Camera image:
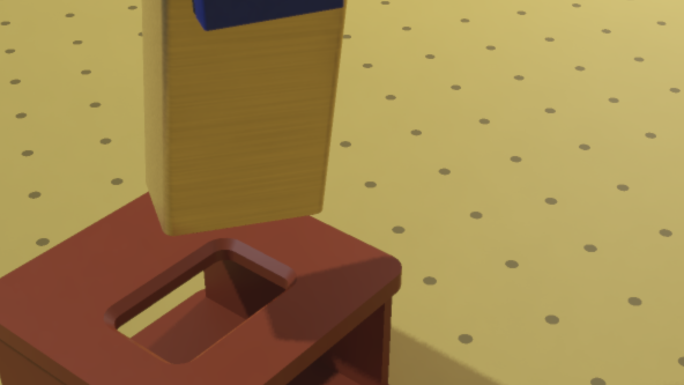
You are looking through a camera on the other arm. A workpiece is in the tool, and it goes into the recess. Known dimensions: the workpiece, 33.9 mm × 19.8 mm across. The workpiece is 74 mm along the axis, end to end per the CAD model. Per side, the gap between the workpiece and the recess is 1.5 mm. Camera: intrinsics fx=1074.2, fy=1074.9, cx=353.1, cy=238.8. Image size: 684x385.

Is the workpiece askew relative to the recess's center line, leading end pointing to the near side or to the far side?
Far side

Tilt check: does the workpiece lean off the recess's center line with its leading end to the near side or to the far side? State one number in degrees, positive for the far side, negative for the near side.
5

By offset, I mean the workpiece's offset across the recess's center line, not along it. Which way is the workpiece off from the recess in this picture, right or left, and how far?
Right, 8.4 mm

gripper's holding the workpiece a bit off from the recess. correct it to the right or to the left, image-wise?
to the left

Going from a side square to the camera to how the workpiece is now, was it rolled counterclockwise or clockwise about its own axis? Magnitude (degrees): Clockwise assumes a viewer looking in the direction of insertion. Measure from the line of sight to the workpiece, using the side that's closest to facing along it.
Counterclockwise, 17°

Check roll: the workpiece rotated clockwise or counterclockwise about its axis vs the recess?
Clockwise

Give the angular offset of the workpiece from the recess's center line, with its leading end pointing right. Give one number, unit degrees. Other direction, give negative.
-5

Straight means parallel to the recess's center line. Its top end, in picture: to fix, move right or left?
left

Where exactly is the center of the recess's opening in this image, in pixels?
x=202, y=296

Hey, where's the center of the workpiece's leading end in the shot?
x=234, y=197

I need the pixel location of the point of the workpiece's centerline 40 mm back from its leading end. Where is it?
x=241, y=30

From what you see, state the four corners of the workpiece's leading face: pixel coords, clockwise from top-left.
x=147, y=181, x=293, y=161, x=321, y=213, x=167, y=237

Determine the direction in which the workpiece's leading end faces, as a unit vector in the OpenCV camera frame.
[-0.11, 0.75, 0.65]

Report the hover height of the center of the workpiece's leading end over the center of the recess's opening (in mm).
26.7 mm

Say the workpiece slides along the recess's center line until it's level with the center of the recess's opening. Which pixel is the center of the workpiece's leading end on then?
x=240, y=295
